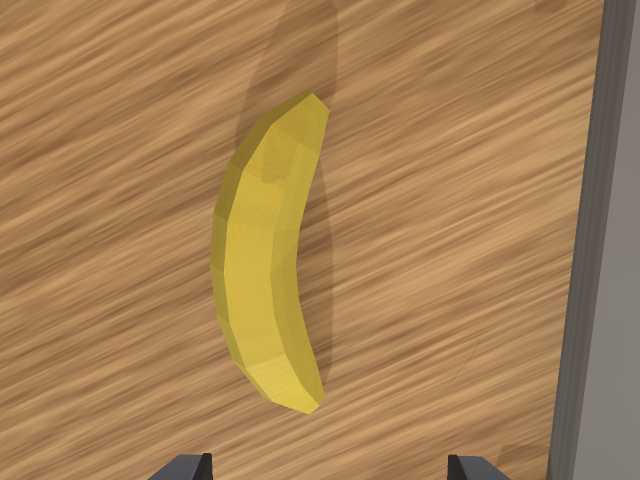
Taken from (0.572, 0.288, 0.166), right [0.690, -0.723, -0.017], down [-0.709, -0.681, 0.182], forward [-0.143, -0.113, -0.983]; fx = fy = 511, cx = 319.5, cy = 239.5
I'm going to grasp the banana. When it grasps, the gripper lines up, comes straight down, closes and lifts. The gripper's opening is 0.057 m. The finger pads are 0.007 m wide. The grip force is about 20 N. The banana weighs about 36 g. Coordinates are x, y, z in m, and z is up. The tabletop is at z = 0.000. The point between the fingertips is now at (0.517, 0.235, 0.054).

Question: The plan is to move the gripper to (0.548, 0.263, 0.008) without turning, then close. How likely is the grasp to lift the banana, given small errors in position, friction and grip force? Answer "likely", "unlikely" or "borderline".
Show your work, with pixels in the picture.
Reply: Open fingertips: (244, 255) and (424, 255)
Their height above the table: 0.008 m
Way in: a finger hits the banana at (234, 273).
Answer: unlikely
